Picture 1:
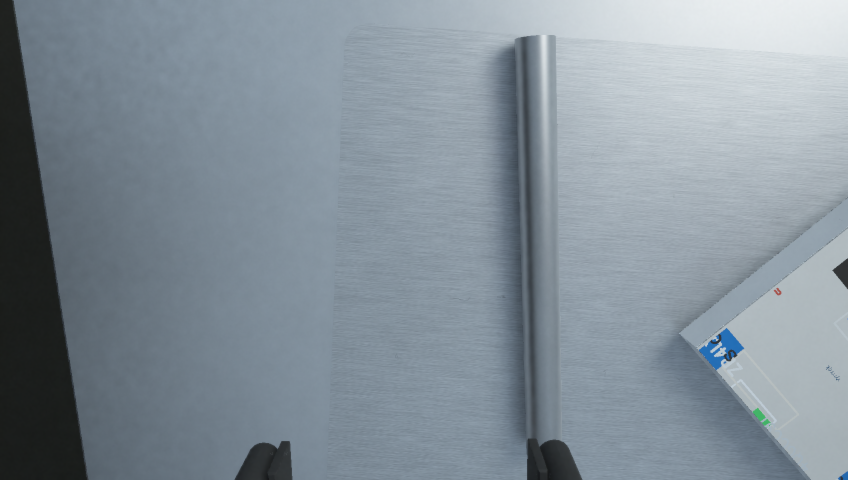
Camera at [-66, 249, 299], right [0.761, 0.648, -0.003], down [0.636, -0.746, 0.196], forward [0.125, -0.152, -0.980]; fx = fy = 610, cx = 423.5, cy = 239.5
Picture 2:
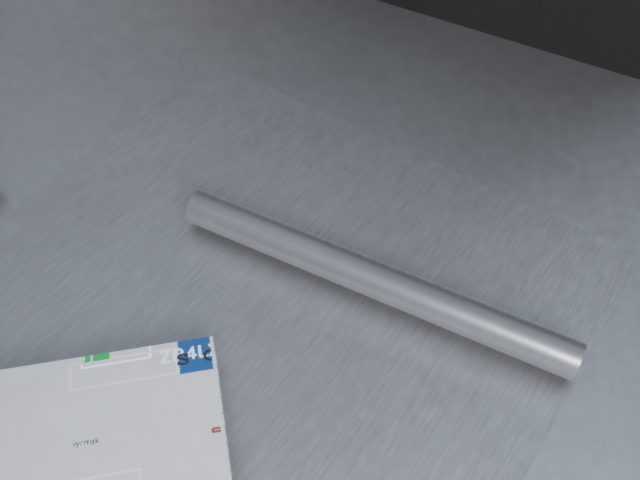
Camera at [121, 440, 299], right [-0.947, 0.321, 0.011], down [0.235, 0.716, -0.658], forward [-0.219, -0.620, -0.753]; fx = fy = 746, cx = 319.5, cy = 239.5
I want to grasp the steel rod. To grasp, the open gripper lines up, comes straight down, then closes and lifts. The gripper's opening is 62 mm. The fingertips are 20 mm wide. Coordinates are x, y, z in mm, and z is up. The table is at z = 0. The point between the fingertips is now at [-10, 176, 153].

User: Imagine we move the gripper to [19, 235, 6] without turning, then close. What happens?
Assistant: It's held firmly, and lifts cleanly.

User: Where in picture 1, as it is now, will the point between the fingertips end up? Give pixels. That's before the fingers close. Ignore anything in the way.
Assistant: [539, 255]
